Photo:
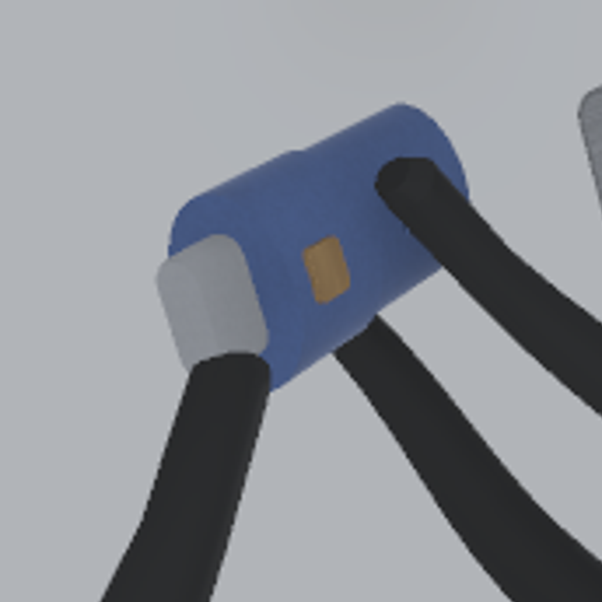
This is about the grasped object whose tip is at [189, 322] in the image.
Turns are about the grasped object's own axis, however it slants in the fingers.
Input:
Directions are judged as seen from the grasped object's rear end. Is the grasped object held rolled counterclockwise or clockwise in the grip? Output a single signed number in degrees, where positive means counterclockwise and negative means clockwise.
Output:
+10

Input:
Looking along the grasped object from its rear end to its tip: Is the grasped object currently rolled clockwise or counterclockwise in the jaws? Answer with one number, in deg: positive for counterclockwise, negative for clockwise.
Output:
+10

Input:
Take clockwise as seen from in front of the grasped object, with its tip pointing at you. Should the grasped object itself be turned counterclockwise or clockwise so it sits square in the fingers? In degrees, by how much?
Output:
counterclockwise, 10°
